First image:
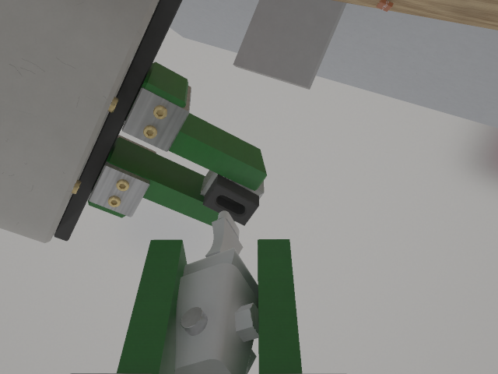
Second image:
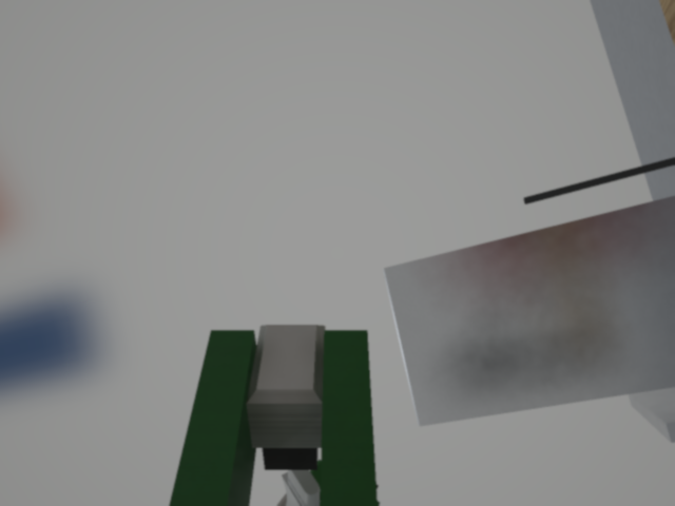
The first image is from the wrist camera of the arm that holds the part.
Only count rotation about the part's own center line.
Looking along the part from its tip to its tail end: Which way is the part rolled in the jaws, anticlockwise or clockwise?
clockwise
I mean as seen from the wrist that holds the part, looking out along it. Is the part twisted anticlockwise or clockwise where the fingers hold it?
anticlockwise
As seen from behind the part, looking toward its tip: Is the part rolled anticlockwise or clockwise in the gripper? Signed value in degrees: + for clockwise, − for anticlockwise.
-25
